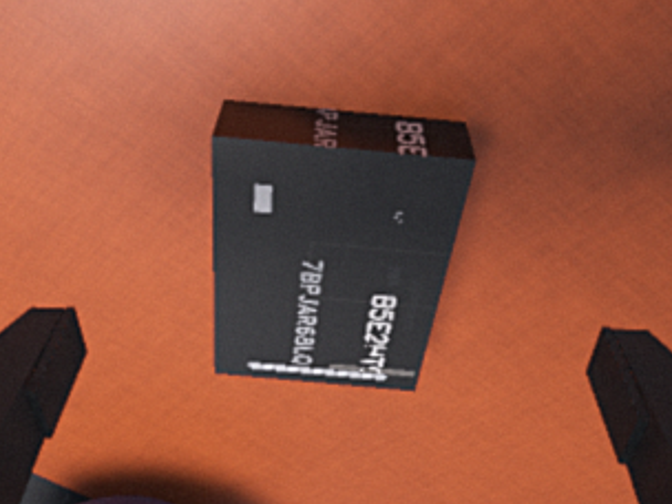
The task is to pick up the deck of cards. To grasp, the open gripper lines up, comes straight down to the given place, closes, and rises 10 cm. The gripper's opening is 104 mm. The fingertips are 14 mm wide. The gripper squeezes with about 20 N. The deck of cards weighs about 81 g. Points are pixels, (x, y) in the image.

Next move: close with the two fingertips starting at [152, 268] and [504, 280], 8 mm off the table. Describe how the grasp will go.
It's held firmly, and lifts cleanly.
